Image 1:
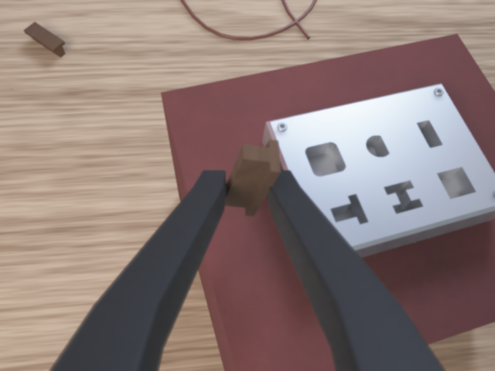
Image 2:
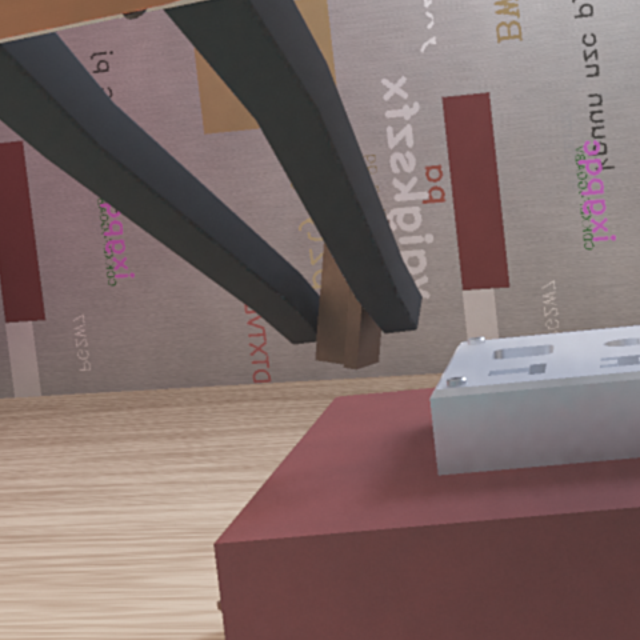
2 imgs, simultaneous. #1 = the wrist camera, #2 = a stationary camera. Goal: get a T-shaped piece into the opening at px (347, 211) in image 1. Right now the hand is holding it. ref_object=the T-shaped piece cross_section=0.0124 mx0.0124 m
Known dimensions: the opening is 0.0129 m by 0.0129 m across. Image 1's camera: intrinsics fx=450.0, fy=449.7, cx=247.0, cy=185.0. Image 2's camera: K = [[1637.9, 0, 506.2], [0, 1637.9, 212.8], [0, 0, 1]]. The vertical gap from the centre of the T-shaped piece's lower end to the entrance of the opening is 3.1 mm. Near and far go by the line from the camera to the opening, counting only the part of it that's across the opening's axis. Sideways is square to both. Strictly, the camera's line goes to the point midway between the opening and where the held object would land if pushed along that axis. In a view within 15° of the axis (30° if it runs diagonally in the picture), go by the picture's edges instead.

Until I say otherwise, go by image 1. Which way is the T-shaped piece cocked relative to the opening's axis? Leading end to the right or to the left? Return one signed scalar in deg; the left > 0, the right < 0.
8
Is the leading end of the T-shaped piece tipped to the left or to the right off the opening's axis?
Left
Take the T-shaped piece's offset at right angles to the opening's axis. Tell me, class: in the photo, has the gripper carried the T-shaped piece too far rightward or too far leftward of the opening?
It has carried it too far leftward.
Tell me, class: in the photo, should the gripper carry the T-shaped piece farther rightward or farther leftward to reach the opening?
It should carry it farther rightward.
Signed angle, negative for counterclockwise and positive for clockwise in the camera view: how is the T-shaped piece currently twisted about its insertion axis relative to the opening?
17°
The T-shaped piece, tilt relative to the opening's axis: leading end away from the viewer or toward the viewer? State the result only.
Toward
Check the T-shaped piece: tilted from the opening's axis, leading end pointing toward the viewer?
Yes
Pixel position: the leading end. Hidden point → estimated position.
(238, 200)
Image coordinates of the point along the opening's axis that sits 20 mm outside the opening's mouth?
(362, 190)
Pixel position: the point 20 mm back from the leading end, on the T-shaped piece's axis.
(250, 175)
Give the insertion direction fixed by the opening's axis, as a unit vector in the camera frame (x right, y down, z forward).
[-0.06, 0.44, 0.90]
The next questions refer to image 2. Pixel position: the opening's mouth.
(517, 370)
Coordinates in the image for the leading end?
(344, 362)
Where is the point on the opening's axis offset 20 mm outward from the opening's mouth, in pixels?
(508, 282)
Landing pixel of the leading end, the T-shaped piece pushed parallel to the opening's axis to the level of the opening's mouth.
(345, 375)
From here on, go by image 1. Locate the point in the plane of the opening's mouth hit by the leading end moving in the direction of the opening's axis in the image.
(237, 203)
